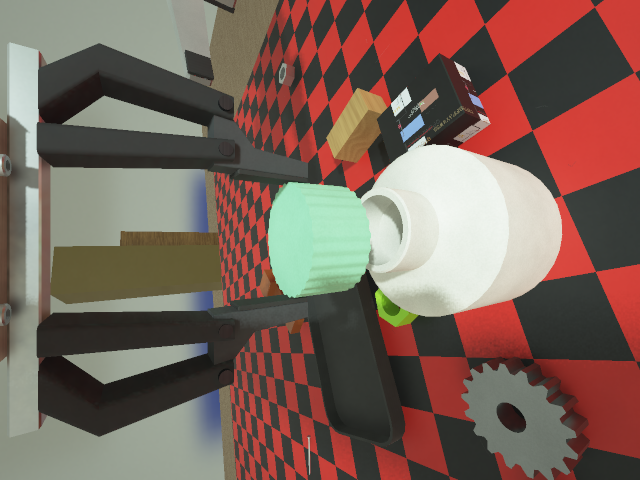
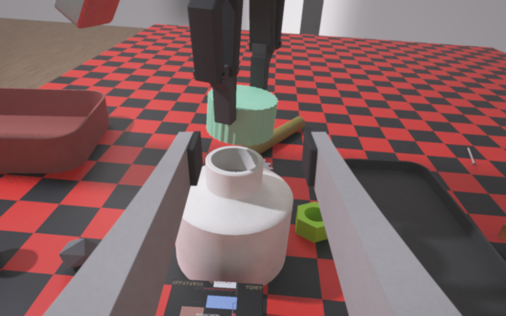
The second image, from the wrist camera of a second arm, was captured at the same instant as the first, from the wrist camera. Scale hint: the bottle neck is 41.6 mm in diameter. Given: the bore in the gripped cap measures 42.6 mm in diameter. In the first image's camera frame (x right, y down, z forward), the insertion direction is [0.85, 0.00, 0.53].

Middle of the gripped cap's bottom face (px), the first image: [337, 238]
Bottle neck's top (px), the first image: [375, 230]
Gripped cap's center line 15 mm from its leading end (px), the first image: [307, 239]
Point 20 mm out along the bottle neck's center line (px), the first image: [342, 229]
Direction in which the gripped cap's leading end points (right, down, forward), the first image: [0.87, -0.02, 0.49]
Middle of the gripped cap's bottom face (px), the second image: [239, 129]
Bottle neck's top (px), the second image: [234, 159]
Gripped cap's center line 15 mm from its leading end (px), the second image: [241, 109]
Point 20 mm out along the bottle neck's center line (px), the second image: [235, 134]
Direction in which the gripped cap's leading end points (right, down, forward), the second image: [-0.11, 0.86, 0.49]
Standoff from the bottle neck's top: 22 mm
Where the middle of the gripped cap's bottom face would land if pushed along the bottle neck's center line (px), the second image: [238, 157]
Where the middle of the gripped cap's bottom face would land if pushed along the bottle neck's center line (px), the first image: [373, 238]
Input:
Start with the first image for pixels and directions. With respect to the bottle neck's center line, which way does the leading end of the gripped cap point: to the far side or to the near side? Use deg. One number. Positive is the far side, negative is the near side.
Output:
-3
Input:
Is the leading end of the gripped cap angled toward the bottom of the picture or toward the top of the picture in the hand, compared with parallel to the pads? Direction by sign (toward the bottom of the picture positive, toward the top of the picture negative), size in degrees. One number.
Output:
-1
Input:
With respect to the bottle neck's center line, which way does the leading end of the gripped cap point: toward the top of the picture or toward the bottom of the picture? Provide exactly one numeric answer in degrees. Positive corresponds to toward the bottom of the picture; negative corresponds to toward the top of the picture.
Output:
-1
